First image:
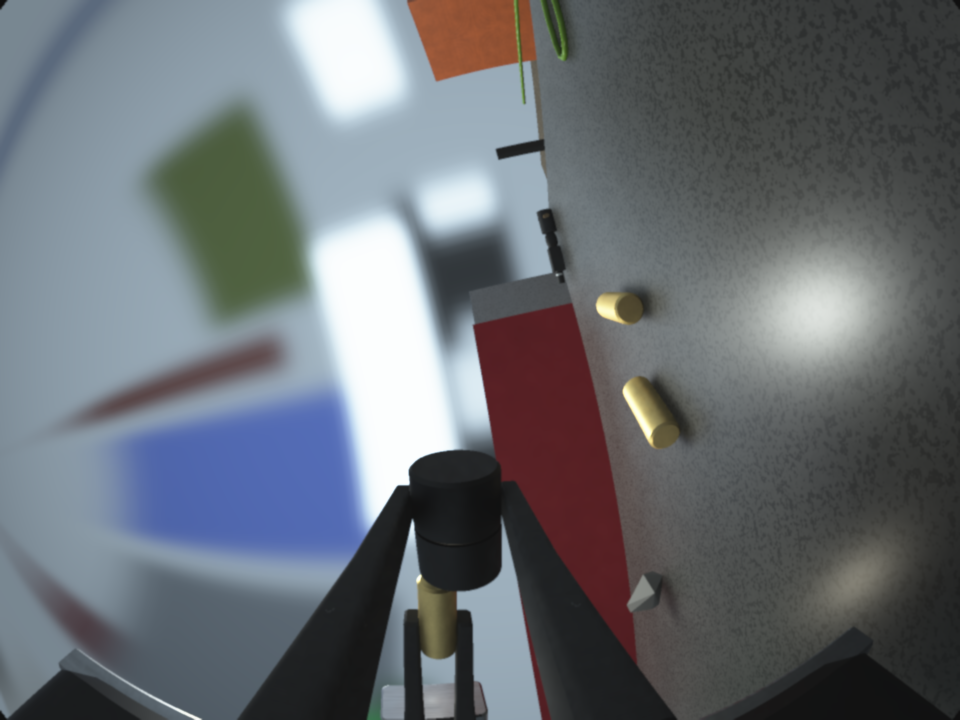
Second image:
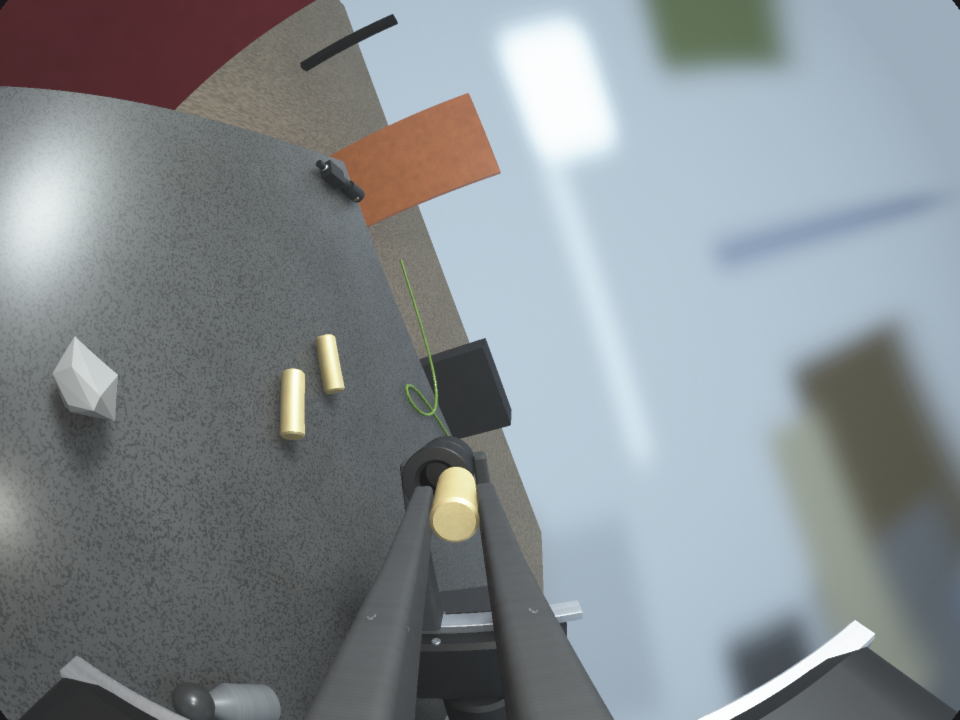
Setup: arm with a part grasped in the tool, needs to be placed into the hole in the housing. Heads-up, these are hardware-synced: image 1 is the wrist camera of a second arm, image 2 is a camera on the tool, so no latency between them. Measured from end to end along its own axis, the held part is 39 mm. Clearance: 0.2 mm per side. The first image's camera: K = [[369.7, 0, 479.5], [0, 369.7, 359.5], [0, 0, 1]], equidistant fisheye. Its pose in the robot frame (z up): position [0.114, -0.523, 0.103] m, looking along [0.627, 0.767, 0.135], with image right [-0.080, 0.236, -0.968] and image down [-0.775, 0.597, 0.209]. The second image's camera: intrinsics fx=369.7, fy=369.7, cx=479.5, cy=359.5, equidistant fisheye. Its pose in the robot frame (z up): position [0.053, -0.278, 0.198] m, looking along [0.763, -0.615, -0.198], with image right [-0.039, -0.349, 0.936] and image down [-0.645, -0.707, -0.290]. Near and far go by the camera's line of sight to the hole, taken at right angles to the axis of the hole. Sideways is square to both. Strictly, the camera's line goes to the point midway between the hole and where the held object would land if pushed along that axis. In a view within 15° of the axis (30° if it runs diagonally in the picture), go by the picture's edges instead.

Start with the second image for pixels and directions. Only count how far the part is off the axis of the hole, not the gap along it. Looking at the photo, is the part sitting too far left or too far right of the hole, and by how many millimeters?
Too far right, 7.5 mm
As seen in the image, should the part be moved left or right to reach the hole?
Left
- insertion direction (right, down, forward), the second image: [0.03, 0.09, 1.00]
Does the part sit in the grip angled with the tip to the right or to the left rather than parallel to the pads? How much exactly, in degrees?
1 deg right
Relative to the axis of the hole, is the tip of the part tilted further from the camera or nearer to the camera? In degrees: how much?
0 deg
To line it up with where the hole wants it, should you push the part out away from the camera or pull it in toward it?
Push out
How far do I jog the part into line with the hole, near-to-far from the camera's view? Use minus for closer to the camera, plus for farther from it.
+4.3 mm
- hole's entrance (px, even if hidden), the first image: (460, 565)
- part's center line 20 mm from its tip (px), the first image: (437, 618)
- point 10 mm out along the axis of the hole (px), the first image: (461, 586)
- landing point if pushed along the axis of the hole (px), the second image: (457, 480)
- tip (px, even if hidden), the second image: (456, 484)
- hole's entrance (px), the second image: (436, 481)
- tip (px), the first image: (437, 579)
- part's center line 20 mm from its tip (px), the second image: (455, 500)
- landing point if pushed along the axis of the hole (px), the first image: (435, 567)
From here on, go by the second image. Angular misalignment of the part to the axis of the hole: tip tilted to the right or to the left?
left
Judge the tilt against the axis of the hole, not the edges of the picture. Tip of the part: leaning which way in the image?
Left
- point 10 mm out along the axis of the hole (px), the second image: (432, 487)
